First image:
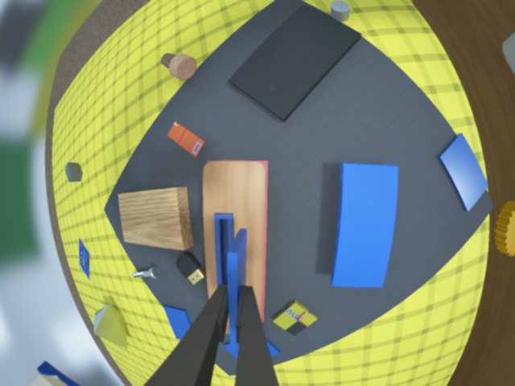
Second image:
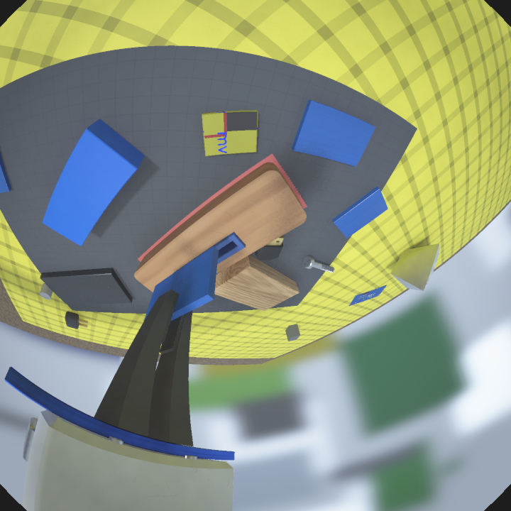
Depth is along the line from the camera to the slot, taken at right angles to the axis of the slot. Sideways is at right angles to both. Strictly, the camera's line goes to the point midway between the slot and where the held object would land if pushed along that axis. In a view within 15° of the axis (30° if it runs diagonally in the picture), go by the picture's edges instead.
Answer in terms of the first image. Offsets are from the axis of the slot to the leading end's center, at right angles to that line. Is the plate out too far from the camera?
No

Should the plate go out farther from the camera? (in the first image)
Yes

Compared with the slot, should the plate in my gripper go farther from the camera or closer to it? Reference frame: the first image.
It should go farther from the camera.

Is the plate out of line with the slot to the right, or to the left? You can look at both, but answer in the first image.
right

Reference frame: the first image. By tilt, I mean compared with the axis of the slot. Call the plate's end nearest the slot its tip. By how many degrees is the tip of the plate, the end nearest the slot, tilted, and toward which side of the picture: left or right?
2° to the right

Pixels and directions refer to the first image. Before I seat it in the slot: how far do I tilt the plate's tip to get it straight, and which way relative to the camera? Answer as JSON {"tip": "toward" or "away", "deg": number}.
{"tip": "away", "deg": 2}

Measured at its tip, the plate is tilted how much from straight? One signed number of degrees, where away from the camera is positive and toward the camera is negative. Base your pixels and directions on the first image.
-2°
